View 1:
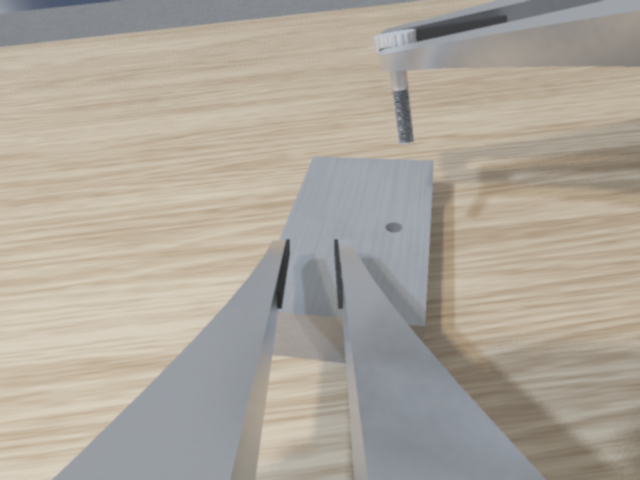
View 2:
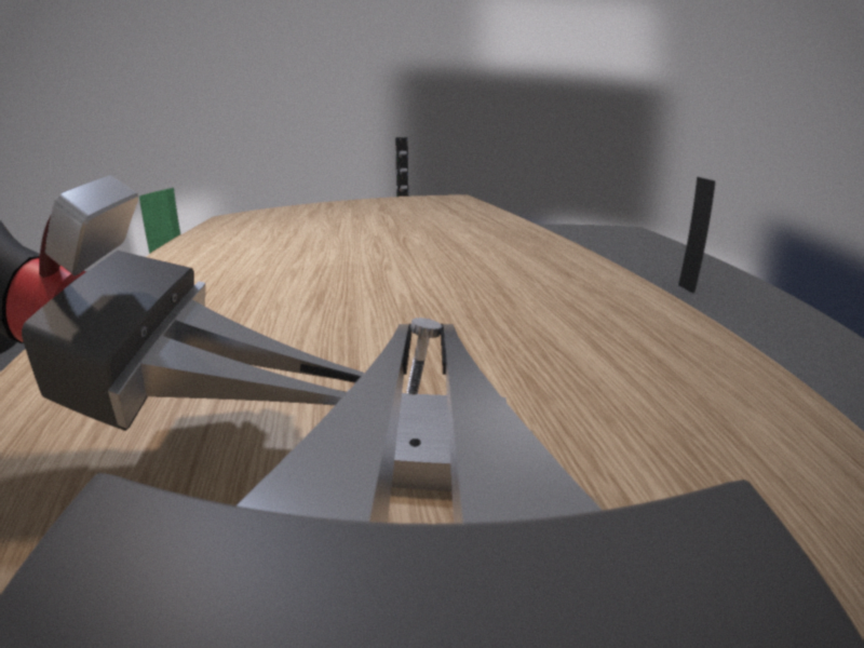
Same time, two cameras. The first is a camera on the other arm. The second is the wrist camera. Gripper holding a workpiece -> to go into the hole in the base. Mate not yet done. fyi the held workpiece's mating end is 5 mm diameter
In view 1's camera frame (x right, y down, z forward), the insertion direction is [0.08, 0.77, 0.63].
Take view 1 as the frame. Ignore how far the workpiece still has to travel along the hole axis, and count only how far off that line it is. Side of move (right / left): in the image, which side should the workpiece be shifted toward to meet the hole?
Left

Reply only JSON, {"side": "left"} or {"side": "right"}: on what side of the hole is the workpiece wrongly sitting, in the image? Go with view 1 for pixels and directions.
{"side": "right"}

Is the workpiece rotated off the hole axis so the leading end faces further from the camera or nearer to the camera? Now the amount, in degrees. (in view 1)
Nearer, 12°

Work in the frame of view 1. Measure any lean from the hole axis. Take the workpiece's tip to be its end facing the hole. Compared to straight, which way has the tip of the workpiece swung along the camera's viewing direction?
Toward the camera

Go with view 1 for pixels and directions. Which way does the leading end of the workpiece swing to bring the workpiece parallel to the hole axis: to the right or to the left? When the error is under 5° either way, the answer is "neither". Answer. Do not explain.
Left

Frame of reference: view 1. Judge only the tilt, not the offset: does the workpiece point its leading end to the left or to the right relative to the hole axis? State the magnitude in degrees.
Right, 8°

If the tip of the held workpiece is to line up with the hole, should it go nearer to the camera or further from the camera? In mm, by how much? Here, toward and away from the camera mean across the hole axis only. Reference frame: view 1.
Further, 0.1 mm

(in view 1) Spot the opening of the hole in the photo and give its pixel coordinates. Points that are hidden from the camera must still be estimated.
(394, 227)

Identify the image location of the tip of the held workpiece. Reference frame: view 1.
(406, 142)

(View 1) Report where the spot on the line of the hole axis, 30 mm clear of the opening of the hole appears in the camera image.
(395, 151)

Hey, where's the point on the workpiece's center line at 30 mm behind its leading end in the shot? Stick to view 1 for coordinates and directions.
(394, 38)

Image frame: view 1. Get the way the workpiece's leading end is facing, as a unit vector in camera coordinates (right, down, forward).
[0.19, 0.88, 0.43]

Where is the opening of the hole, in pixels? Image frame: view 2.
(415, 442)

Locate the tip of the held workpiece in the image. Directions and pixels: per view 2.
(412, 392)

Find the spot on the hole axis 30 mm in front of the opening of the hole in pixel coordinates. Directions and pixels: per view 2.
(413, 393)

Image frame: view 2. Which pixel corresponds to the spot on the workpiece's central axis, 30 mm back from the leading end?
(426, 326)

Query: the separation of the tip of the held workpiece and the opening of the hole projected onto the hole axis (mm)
33.2 mm

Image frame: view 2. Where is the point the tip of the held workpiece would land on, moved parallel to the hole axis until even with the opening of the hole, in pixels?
(414, 447)

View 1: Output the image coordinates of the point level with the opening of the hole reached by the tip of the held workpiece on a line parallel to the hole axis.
(403, 227)

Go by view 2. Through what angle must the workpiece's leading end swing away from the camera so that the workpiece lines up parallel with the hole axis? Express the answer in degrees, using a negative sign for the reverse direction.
7

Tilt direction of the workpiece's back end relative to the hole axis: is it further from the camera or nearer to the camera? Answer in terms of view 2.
Further
